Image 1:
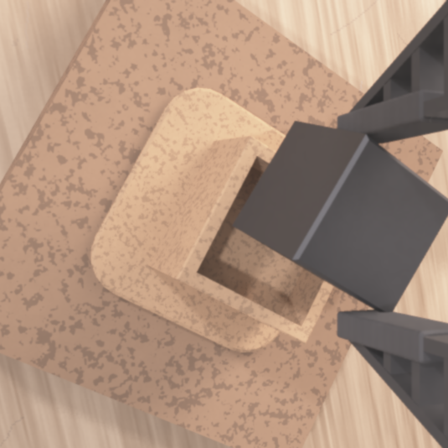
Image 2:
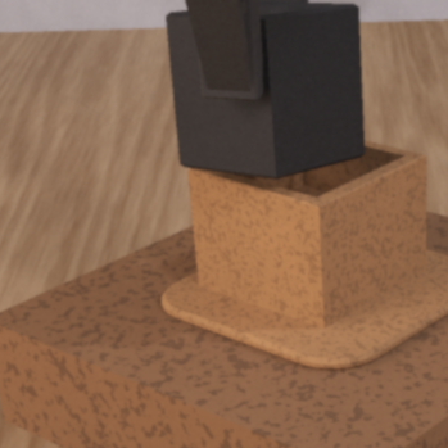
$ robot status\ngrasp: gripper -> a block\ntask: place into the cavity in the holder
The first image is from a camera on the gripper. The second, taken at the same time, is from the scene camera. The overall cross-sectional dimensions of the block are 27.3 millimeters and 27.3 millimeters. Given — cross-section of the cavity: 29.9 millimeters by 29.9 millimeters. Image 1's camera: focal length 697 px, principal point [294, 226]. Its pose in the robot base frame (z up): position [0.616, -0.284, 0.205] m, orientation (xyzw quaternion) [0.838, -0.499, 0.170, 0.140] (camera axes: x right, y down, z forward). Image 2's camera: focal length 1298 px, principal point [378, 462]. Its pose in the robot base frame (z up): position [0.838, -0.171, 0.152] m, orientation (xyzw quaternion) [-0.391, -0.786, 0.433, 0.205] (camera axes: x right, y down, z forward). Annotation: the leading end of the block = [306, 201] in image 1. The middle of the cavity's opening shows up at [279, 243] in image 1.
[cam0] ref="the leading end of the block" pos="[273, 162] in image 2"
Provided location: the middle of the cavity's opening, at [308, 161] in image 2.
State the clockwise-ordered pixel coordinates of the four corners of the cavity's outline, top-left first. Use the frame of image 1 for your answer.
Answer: [256, 155], [355, 216], [301, 326], [196, 272]
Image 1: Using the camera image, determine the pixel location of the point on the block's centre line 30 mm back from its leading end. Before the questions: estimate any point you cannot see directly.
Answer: [378, 230]
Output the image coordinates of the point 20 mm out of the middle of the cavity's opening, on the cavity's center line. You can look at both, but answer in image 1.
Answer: [318, 251]
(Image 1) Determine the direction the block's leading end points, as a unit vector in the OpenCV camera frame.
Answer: [-0.46, -0.22, 0.86]
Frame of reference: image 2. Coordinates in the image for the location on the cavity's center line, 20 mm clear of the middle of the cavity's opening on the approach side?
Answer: [303, 68]
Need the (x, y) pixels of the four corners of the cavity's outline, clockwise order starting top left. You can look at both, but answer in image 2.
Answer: [209, 167], [300, 130], [405, 155], [316, 197]
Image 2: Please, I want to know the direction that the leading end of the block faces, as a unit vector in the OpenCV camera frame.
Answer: [0.04, 0.92, 0.40]
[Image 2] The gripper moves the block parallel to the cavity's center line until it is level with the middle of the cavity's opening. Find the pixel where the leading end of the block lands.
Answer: [274, 176]
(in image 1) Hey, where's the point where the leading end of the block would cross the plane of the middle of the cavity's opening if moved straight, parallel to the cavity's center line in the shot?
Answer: [300, 201]
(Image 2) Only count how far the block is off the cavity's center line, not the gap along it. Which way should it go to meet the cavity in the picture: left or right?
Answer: Right
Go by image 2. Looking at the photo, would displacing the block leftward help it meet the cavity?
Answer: No
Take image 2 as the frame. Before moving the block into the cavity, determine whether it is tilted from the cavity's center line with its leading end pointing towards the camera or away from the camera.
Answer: towards
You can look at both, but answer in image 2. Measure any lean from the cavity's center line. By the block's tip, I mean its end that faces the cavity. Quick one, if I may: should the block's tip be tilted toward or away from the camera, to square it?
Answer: Away
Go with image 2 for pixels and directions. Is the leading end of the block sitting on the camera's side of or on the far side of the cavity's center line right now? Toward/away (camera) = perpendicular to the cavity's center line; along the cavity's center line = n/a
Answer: camera's side
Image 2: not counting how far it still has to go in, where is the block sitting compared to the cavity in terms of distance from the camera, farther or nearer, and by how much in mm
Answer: nearer, 8.3 mm
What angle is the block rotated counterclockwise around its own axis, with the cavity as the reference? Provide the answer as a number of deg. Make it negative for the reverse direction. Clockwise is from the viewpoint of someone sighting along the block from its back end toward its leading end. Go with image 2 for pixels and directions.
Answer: -1
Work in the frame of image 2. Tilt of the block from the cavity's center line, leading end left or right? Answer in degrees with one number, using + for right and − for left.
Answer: 1
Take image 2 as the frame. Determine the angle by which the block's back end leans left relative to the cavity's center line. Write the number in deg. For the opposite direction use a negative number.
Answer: 1
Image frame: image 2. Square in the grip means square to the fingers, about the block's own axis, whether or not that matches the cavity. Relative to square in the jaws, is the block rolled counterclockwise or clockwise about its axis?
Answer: clockwise
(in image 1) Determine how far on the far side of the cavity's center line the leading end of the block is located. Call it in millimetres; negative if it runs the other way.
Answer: 3.8
